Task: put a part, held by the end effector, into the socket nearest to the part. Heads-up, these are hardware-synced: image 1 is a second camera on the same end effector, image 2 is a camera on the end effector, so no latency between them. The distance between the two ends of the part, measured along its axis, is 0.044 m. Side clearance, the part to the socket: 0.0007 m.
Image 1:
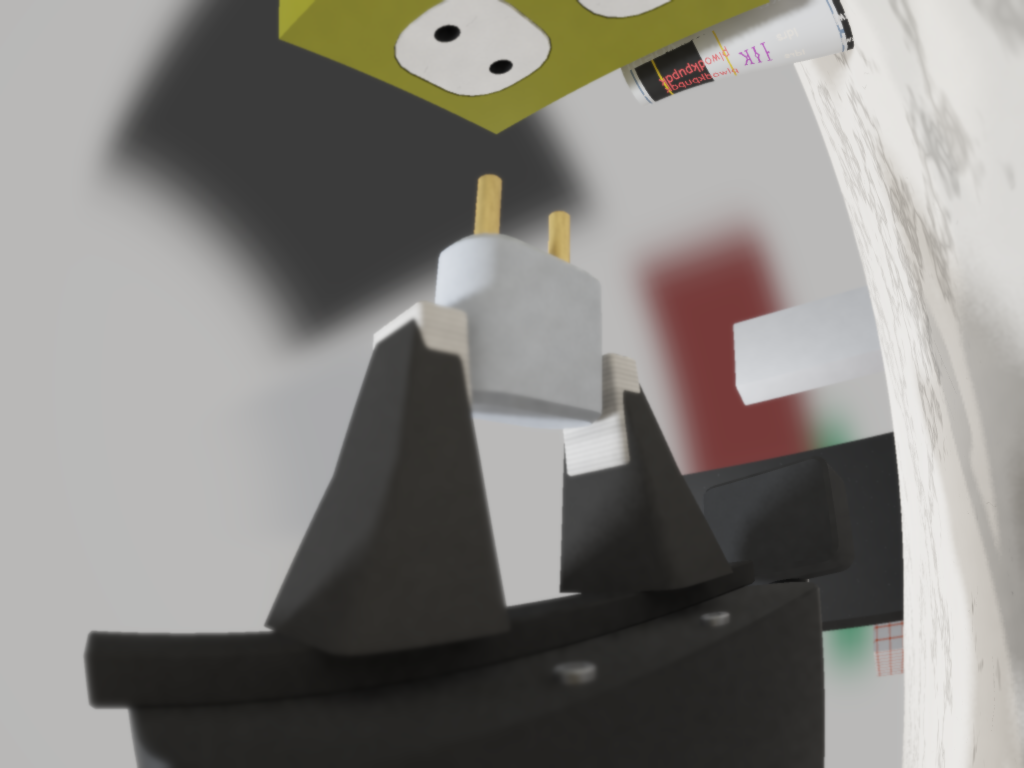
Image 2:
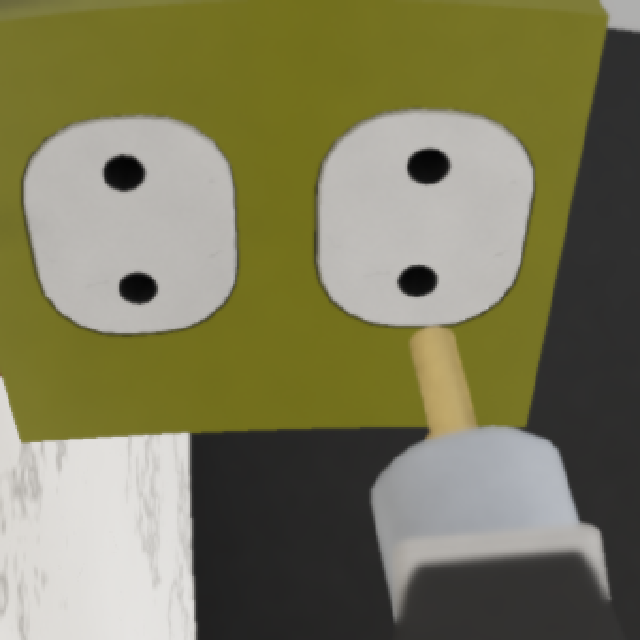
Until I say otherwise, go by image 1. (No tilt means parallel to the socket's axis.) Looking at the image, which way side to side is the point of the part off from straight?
Right

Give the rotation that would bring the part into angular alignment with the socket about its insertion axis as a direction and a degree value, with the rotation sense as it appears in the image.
clockwise 11 deg

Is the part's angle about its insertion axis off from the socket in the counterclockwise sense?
Yes.

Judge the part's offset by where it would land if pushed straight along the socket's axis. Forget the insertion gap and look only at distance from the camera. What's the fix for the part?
Move it toward the camera.

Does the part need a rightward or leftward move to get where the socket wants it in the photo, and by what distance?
Leftward, 2.8 mm

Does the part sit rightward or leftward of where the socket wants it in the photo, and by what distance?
Rightward, 2.8 mm

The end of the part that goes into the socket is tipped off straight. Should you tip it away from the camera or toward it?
toward

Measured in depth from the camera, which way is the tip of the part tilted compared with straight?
Away from the camera

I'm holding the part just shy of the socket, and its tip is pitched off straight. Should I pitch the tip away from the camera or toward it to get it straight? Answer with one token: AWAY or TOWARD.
TOWARD
